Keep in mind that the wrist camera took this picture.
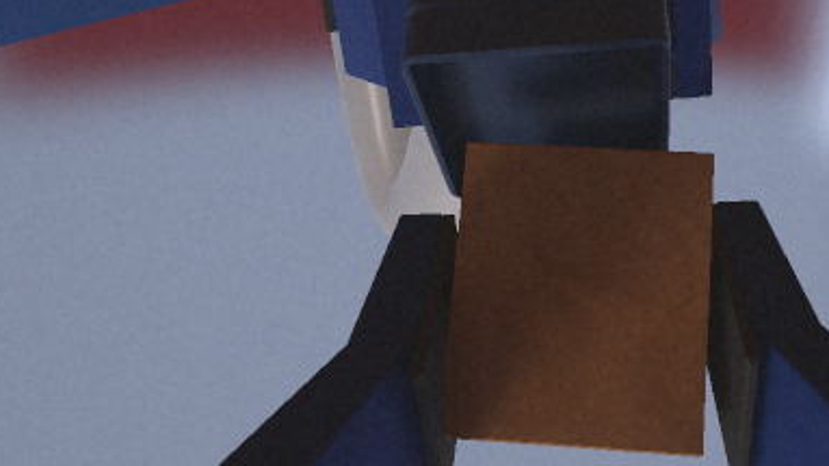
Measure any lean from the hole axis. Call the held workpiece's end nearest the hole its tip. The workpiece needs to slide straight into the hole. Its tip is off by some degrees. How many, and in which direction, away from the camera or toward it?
19 degrees, toward the camera.
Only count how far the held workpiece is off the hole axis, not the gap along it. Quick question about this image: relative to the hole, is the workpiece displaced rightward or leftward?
It's displaced rightward.
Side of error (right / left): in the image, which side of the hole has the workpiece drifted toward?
Right
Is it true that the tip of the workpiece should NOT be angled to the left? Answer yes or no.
no
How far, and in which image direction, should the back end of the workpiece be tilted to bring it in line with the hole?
6° to the right
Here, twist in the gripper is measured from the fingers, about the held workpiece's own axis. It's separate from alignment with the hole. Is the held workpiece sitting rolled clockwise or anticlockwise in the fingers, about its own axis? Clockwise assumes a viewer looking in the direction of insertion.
anticlockwise
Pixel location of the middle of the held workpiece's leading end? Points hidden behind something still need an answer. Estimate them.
[596, 176]
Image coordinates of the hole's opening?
[548, 130]
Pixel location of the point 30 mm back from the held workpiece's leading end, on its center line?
[583, 374]
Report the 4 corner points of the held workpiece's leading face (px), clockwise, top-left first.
[467, 140], [714, 152], [699, 204], [507, 195]
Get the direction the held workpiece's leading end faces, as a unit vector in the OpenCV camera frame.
[0.07, -0.98, 0.21]
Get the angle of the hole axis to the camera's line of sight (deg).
54 degrees
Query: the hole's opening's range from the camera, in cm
13.5 cm
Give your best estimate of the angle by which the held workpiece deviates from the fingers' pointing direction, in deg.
46 degrees
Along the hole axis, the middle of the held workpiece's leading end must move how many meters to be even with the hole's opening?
0.0086 m
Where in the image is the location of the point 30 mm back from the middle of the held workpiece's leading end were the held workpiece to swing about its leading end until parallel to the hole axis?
[606, 362]
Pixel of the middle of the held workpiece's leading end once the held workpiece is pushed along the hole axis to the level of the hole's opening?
[594, 131]
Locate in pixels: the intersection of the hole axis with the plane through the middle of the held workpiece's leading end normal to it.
[549, 176]
